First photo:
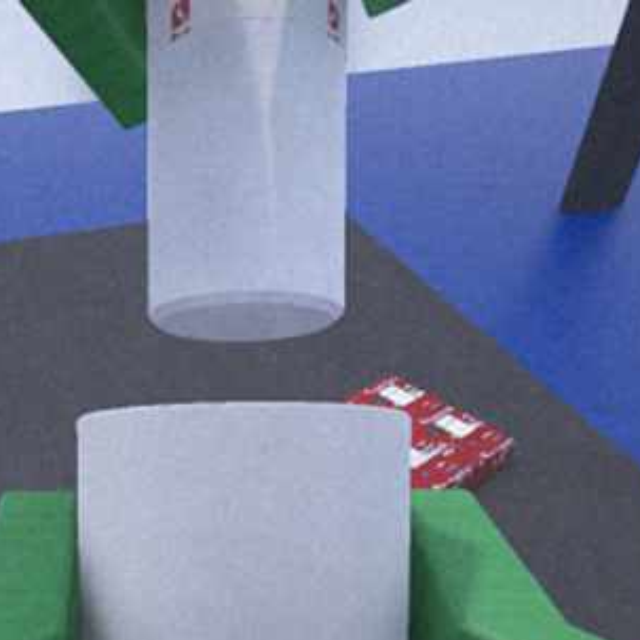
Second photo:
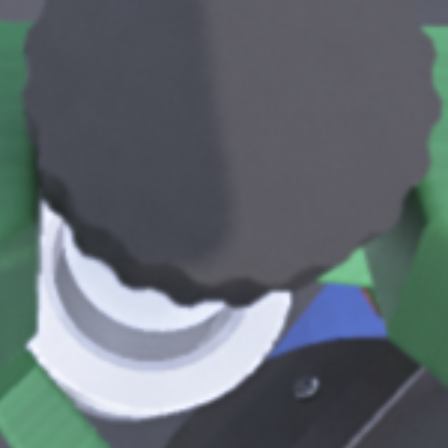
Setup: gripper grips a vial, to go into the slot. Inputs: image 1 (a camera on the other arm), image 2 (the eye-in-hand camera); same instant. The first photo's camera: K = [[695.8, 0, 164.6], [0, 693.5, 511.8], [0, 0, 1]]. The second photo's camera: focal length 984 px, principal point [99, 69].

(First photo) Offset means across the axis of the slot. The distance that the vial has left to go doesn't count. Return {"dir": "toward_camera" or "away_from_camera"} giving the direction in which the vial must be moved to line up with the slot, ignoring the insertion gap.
{"dir": "toward_camera"}
